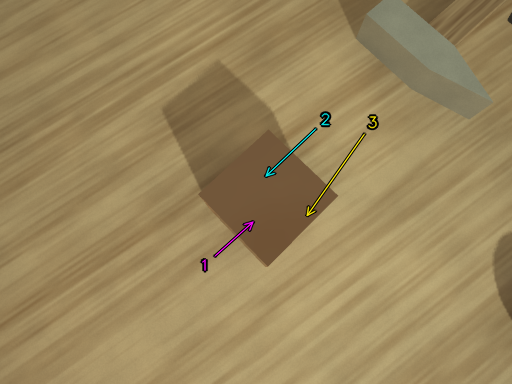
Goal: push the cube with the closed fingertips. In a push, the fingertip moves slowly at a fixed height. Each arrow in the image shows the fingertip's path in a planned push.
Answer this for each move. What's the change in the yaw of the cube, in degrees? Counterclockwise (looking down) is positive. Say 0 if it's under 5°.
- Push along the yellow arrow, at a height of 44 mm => -29
